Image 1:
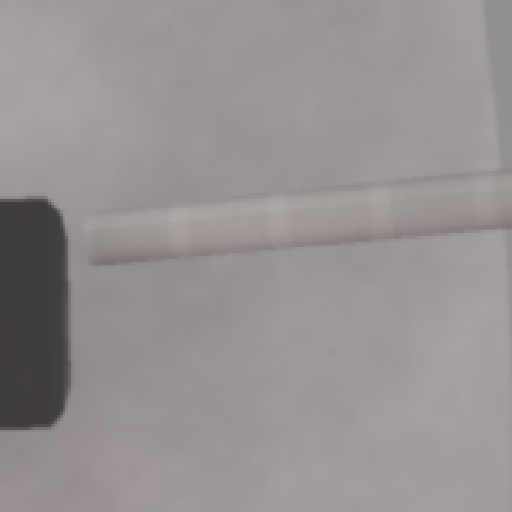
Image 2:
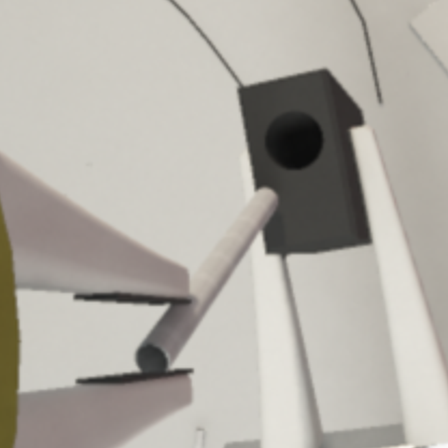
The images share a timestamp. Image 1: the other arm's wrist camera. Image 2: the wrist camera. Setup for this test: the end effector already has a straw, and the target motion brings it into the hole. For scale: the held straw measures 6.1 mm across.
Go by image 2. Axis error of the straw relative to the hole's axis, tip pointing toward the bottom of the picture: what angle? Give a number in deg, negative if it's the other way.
-21
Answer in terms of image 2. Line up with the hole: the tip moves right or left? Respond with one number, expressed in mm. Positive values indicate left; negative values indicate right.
-6.5
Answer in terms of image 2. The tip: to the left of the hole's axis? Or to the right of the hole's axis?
Left
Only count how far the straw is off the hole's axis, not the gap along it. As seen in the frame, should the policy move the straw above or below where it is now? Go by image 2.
Above
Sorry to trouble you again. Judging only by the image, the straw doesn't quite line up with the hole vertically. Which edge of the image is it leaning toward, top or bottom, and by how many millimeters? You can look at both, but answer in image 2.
Bottom, 14.9 mm
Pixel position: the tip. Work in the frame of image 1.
(92, 238)
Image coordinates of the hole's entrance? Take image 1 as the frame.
(67, 317)
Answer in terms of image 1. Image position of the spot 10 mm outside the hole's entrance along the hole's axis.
(146, 315)
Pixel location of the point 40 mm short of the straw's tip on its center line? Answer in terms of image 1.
(445, 204)
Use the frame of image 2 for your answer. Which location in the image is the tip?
(265, 200)
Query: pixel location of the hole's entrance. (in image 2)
(294, 140)
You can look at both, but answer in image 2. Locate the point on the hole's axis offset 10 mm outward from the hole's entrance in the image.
(285, 135)
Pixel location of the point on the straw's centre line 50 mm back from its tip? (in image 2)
(209, 279)
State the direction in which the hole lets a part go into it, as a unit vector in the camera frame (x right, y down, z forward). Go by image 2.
[0.36, -0.06, 0.93]
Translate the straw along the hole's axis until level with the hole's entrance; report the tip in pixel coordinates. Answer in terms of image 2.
(268, 201)
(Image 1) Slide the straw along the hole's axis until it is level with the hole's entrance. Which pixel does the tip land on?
(63, 239)
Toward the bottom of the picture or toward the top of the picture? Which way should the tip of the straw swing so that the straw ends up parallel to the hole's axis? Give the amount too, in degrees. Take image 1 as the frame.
Up, 3°
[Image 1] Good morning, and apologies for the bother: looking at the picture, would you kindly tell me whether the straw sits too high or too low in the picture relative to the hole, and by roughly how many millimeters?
Too high, by 9.3 mm
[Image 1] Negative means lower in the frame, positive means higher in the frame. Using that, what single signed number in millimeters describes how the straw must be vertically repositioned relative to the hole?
-9.3 mm
